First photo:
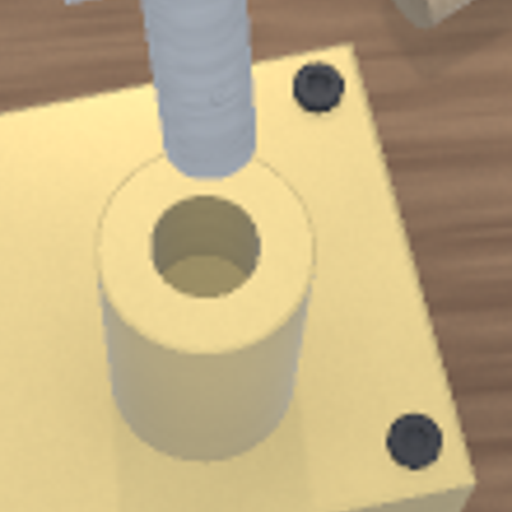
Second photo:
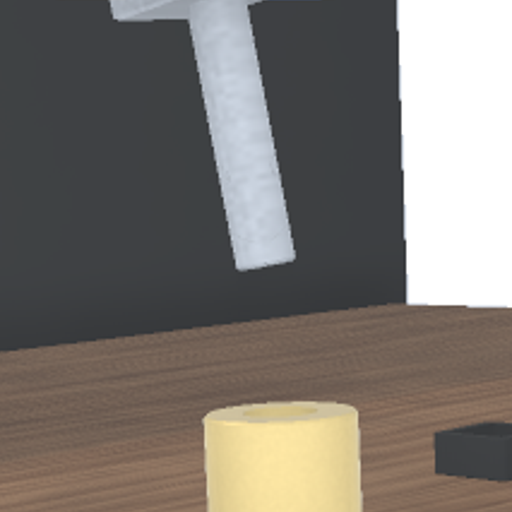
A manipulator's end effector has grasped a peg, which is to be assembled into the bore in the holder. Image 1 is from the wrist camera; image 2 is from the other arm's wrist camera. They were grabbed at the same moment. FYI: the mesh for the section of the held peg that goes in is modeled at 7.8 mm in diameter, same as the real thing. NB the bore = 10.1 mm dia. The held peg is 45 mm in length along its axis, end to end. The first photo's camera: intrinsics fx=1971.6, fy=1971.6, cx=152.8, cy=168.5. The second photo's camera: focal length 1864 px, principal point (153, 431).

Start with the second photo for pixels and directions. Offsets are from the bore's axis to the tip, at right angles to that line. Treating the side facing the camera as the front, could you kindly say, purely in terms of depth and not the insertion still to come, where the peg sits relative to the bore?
Behind it

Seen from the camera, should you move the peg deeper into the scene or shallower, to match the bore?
Shallower

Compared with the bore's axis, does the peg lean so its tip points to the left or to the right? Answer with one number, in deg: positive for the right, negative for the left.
8.3

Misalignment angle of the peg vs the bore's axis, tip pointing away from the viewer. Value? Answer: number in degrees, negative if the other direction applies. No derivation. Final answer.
-4.3
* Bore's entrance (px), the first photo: (205, 246)
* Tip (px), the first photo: (210, 142)
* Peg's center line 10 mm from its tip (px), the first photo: (202, 74)
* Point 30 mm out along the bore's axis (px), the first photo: (208, 108)
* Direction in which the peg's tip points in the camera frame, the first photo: [0.09, 0.52, 0.85]
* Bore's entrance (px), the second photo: (280, 411)
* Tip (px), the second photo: (266, 265)
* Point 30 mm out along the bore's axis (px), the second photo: (270, 181)
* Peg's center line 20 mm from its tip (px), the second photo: (237, 114)
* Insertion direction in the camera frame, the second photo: [0.05, 0.99, 0.14]
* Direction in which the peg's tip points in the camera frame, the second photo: [0.19, 0.98, 0.05]
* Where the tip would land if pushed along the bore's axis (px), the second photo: (273, 410)
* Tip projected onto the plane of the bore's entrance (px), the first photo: (208, 226)

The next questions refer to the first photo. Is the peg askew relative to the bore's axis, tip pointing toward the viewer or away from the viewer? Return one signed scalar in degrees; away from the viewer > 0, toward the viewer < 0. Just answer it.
-8.3
